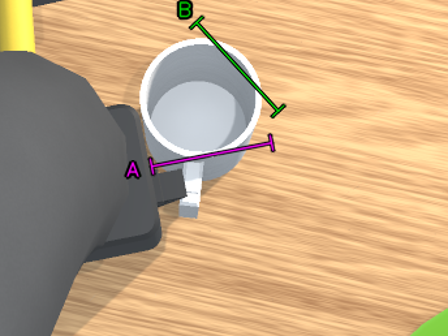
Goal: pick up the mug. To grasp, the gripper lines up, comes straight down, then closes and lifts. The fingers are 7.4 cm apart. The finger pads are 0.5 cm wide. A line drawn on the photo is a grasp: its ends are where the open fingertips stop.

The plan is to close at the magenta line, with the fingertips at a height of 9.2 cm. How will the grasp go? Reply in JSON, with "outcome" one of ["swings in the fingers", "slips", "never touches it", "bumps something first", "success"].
{"outcome": "slips"}
